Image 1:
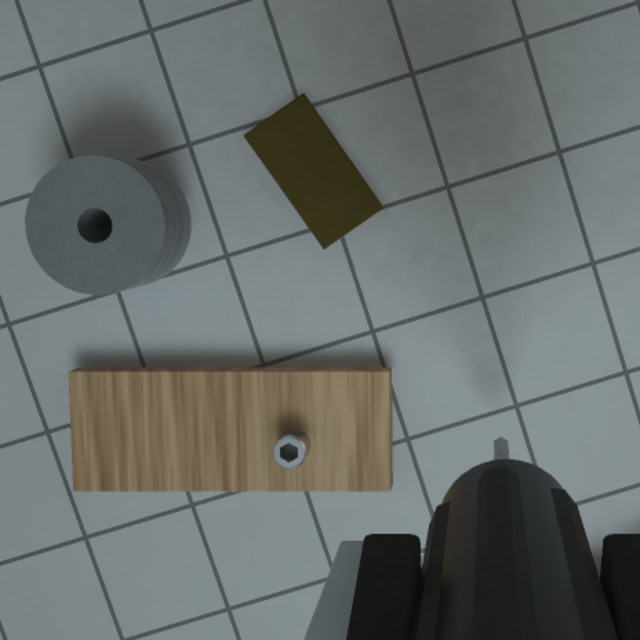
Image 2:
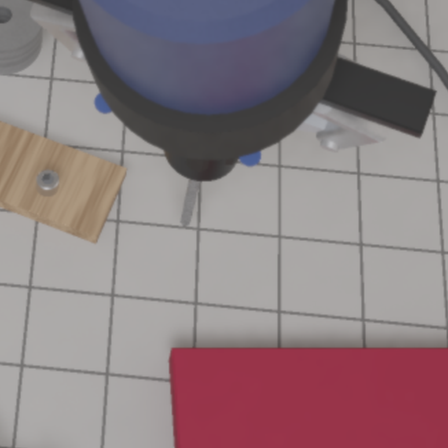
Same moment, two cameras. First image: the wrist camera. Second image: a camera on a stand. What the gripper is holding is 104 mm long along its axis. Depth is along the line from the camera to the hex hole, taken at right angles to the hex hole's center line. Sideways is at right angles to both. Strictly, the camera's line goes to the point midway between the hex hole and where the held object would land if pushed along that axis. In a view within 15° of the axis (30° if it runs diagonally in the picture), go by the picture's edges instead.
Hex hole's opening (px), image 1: [288, 452]
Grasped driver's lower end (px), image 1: [500, 444]
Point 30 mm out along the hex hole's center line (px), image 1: [247, 506]
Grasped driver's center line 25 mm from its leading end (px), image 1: [503, 486]
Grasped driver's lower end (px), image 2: [185, 222]
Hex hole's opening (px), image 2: [47, 178]
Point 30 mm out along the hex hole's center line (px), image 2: [50, 127]
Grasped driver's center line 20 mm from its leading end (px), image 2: [192, 189]
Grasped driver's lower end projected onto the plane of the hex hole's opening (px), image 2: [184, 224]
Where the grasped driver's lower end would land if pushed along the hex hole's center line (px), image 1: [500, 442]

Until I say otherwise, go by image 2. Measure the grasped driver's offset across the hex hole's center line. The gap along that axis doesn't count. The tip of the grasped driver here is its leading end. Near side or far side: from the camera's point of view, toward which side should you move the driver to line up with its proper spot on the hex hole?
Far side

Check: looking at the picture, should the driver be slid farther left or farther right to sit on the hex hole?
Farther left

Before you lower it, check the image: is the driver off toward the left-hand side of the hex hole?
No

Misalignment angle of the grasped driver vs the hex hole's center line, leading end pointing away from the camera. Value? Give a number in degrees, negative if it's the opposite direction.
0
